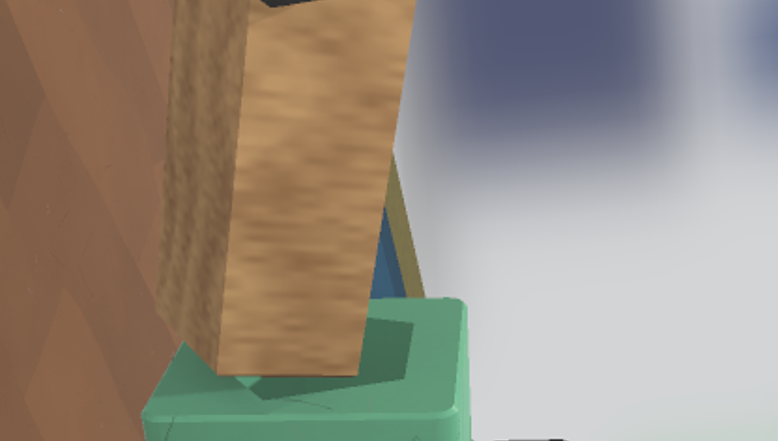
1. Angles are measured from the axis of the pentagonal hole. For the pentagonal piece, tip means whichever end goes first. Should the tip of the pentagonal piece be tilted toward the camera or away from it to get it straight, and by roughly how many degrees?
Toward the camera, 4°

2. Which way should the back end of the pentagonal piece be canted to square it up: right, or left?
It should be canted left.

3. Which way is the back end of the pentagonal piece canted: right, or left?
It's canted right.

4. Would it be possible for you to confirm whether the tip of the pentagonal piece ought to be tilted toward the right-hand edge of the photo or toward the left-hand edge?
It ought to be tilted toward the right-hand edge.

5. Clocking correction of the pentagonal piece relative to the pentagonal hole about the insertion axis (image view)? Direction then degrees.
CW 2 deg

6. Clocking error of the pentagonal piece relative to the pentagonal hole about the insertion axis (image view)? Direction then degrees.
CCW 2 deg

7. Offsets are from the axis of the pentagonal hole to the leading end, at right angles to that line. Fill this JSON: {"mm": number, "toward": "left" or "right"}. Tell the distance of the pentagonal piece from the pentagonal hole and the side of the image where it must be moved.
{"mm": 4.0, "toward": "right"}

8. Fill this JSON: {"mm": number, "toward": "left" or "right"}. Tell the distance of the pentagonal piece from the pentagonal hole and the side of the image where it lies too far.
{"mm": 4.0, "toward": "left"}

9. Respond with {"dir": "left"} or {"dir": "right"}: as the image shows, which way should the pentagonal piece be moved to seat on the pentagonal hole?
{"dir": "right"}
